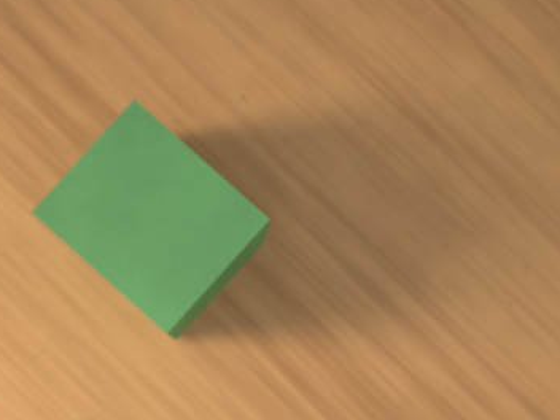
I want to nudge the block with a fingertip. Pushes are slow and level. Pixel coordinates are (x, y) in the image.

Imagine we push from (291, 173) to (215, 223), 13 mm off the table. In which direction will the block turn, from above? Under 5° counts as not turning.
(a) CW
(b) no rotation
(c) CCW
a
